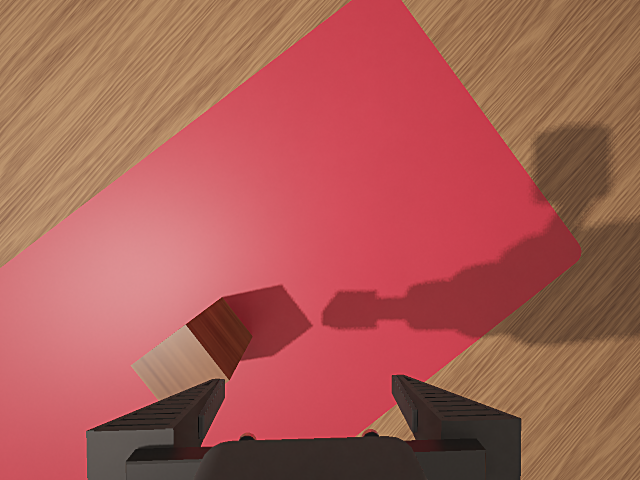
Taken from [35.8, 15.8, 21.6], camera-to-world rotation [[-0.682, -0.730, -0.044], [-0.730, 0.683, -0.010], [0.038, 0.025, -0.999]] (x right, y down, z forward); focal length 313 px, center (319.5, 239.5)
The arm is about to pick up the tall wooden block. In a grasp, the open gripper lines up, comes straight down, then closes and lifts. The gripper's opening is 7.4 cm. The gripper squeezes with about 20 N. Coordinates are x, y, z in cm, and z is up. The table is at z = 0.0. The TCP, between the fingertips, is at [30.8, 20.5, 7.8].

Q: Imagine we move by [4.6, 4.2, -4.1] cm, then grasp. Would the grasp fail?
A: No

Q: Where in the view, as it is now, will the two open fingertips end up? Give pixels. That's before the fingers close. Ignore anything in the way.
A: [132, 345] and [264, 342]

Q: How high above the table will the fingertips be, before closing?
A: 3.7 cm

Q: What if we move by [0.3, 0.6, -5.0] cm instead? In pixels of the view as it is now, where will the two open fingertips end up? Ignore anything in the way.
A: [235, 350] and [358, 347]

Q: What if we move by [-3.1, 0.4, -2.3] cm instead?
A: [271, 414] and [412, 410]

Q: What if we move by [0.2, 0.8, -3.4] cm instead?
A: [228, 364] and [362, 361]

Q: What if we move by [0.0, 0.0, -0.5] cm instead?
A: [227, 382] and [388, 379]

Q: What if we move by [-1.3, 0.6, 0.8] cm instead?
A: [230, 430] and [406, 425]

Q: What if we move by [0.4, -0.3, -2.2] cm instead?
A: [234, 356] and [378, 353]

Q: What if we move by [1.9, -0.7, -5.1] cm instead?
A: [233, 315] and [356, 313]
